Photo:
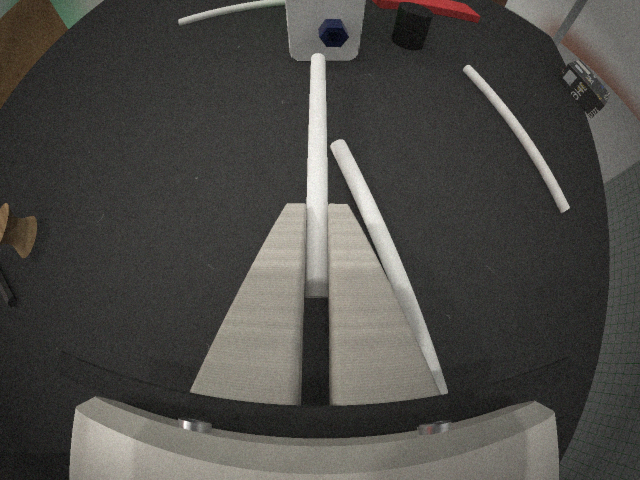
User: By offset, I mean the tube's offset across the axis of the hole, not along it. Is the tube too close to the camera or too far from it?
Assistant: Too far

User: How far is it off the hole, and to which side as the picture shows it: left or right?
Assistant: 8.8 mm to the left

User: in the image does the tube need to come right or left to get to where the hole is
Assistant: right

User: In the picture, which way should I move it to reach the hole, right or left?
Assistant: right

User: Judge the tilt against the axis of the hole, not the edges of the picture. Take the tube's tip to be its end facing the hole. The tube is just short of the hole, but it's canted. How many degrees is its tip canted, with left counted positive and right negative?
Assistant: -3.0°

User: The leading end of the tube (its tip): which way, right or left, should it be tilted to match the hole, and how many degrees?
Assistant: Left, 3.0°

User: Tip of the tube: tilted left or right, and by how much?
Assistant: Right by 3.0°
